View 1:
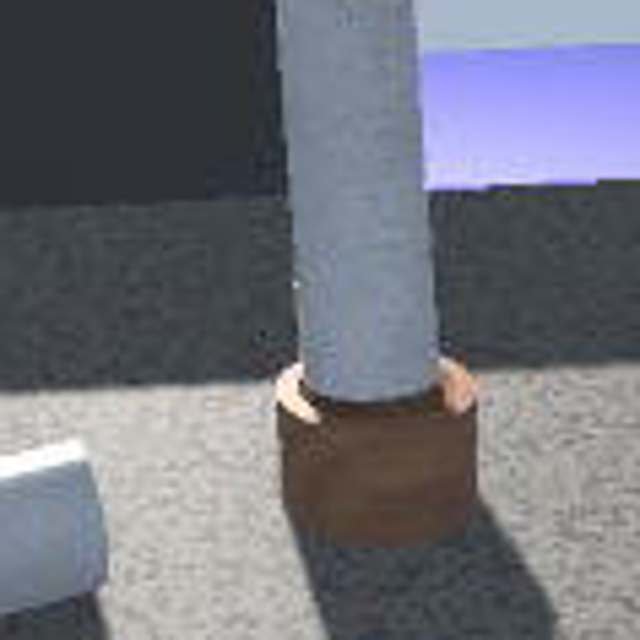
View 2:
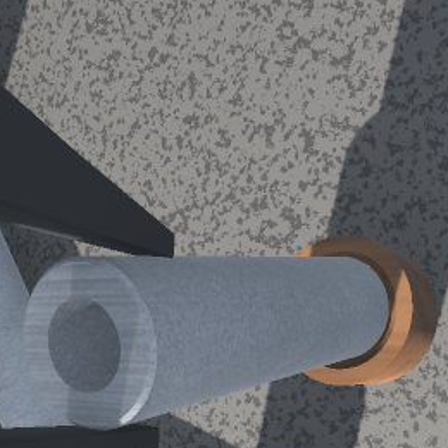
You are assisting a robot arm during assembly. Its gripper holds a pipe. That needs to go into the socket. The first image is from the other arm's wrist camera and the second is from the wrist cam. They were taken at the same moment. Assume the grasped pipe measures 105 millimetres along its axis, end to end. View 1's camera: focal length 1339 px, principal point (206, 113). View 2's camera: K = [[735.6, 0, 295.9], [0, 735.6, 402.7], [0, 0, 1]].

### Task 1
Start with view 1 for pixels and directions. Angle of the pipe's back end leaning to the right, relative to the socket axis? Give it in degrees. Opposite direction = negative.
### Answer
-3

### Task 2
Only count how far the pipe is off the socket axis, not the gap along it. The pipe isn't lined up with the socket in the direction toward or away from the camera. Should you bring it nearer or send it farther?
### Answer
Farther

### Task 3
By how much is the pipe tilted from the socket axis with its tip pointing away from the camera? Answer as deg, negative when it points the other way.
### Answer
-7

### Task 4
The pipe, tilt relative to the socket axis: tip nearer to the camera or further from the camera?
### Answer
Nearer
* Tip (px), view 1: (371, 378)
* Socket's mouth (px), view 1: (375, 385)
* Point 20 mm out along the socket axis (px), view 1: (373, 300)
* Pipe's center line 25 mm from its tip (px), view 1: (363, 267)
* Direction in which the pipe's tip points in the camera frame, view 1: [0.08, 0.99, 0.10]
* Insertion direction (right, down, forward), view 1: [0.05, 0.97, 0.23]
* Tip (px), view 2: (341, 308)
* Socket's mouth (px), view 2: (340, 310)
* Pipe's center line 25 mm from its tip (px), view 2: (301, 313)
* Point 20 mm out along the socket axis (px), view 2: (311, 305)
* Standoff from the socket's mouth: 2.1 mm
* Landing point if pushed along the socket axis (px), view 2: (343, 308)
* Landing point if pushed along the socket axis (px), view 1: (372, 387)

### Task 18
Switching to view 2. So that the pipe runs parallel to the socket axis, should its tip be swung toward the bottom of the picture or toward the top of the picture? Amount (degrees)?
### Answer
Down, 8°

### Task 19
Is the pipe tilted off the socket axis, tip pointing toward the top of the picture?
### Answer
Yes

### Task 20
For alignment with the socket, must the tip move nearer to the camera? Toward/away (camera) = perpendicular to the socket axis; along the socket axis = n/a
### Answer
No
